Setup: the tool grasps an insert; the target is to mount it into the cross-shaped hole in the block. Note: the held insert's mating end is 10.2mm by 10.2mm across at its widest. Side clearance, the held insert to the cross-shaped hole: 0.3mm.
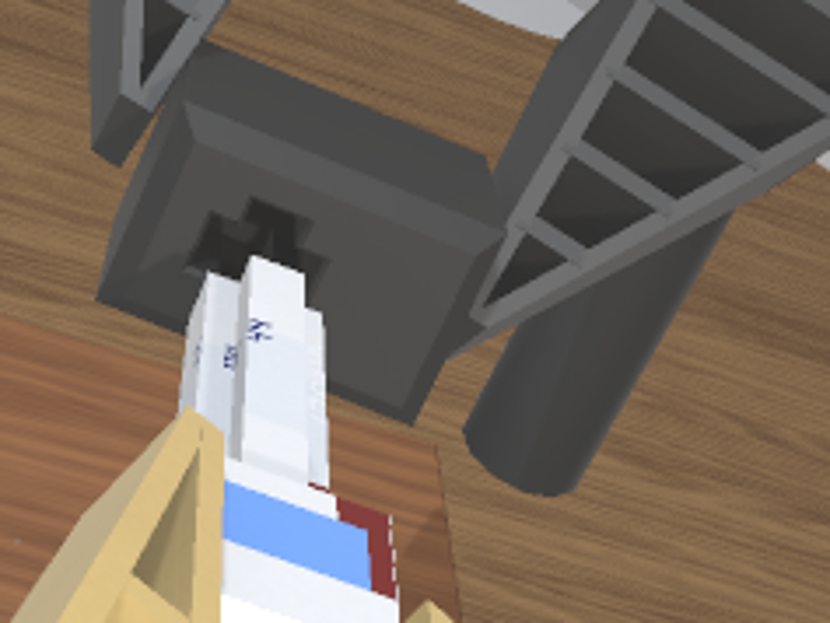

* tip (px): (255, 315)
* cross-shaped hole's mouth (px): (256, 264)
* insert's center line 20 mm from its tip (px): (251, 421)
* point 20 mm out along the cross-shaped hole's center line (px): (252, 359)
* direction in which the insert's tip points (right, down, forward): [0.01, -0.28, 0.96]
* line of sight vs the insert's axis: 23.3°
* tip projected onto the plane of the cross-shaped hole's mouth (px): (257, 274)
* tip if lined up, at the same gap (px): (254, 305)

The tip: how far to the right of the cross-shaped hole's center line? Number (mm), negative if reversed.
0.1

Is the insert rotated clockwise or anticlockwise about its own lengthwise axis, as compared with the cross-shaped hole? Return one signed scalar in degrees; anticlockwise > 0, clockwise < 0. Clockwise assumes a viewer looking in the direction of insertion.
1.6

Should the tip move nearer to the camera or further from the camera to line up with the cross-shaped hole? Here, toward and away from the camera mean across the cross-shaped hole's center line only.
nearer

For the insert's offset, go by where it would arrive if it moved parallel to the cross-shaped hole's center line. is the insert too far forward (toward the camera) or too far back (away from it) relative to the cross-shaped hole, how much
too far back, 0.9 mm
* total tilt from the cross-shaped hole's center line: 0.0°
